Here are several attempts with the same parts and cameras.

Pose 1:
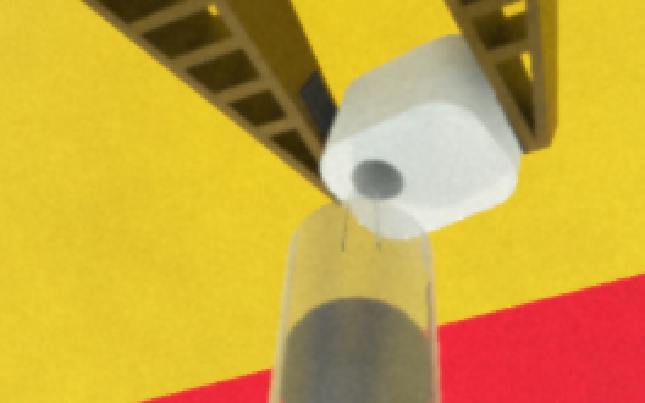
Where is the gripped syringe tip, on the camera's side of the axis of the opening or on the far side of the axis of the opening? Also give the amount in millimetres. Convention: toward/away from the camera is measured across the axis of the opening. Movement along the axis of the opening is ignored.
far side, 2.6 mm
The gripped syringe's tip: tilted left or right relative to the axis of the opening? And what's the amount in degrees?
left, 7°
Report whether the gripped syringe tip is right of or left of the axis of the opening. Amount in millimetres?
left, 1.2 mm
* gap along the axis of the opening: 1.4 mm

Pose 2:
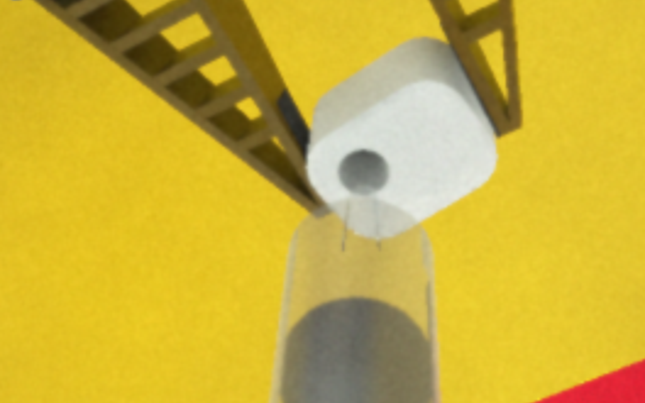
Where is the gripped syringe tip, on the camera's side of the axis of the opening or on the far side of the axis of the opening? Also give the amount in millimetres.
0.0 mm
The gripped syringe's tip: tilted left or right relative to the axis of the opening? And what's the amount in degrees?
0°
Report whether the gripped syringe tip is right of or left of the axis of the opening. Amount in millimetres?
0.0 mm
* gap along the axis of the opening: 7.1 mm

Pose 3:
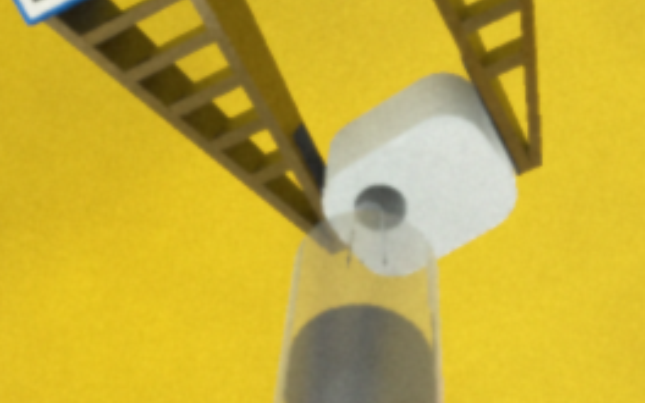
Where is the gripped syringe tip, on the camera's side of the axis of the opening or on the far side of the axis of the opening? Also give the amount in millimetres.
far side, 0.3 mm
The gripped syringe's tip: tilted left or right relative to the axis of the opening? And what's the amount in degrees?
0°
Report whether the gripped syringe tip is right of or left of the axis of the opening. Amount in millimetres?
left, 1.6 mm
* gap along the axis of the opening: 1.4 mm

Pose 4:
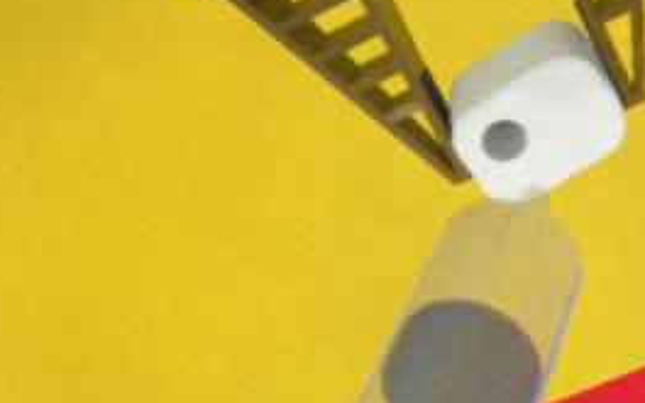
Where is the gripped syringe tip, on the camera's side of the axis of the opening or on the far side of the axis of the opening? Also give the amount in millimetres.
camera's side, 6.4 mm
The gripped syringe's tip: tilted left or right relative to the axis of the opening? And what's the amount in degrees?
right, 18°
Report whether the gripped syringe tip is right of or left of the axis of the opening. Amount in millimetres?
right, 3.0 mm
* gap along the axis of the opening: 30.2 mm

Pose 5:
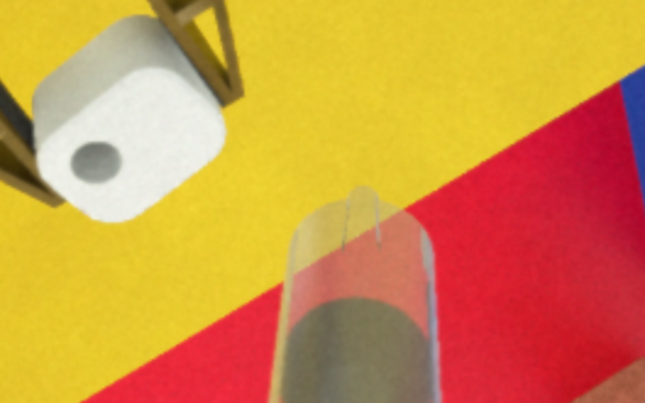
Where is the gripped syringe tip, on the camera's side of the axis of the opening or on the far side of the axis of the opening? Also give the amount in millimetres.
far side, 6.4 mm
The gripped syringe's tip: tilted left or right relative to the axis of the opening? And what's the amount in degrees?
right, 14°
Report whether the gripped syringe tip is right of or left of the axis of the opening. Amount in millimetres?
right, 34.1 mm
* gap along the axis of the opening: 16.2 mm

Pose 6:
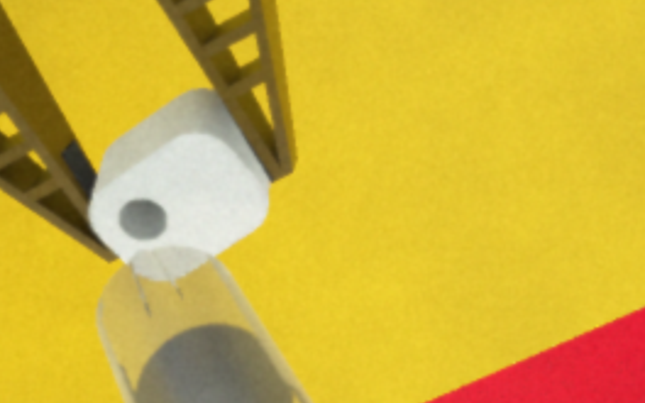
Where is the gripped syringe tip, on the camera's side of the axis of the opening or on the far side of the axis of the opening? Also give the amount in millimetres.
camera's side, 2.7 mm
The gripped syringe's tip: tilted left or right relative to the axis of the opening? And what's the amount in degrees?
left, 16°
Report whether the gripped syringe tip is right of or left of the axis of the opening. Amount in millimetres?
right, 1.3 mm
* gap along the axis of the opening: 15.3 mm

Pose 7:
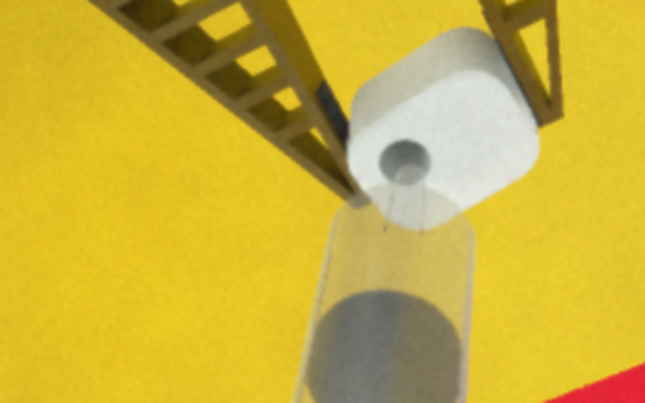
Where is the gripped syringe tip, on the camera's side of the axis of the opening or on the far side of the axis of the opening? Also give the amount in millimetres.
camera's side, 1.8 mm
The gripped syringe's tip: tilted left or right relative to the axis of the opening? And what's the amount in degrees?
right, 5°
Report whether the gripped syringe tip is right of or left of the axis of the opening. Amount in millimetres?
right, 0.8 mm
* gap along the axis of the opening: 7.5 mm

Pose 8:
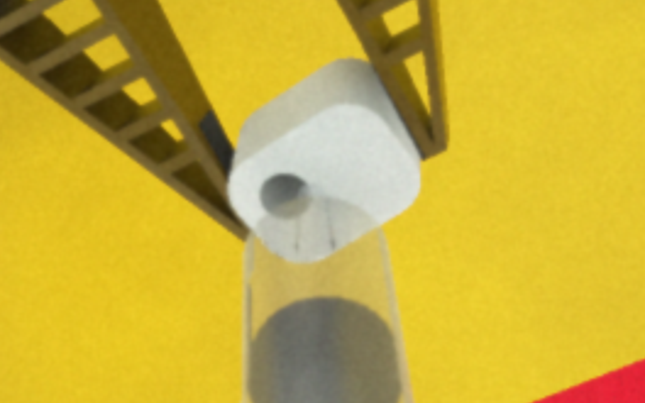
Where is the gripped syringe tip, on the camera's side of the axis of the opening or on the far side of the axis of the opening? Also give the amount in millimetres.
camera's side, 1.9 mm
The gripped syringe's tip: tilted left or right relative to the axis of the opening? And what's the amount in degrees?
left, 5°
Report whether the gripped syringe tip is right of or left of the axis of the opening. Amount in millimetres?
right, 3.6 mm
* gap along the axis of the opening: 2.3 mm
